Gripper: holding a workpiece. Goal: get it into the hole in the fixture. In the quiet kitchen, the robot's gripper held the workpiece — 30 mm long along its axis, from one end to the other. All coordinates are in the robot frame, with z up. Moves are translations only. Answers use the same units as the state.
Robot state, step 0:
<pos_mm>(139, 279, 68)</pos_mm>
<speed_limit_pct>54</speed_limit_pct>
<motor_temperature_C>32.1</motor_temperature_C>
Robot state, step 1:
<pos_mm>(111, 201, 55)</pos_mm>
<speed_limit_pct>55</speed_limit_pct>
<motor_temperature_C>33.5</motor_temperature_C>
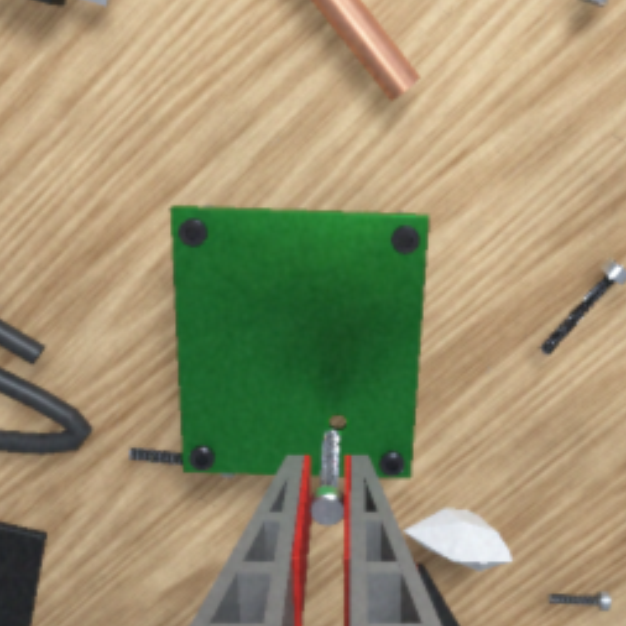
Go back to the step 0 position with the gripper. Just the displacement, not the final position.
(28, 78, 13)
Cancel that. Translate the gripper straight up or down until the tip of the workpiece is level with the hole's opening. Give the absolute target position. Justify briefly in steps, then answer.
Now at (111, 201, 55)
Move by (0, 0, -10)
x: 111 + 0 = 111
y: 201 + 0 = 201
z: 55 - 10 = 45
Answer: (111, 201, 45)
